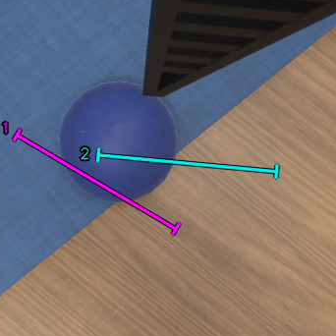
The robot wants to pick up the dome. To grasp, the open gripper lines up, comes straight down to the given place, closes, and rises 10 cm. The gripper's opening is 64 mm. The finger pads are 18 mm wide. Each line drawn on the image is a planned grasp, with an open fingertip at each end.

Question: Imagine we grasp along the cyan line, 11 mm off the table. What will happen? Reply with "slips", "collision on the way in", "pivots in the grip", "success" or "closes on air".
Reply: collision on the way in
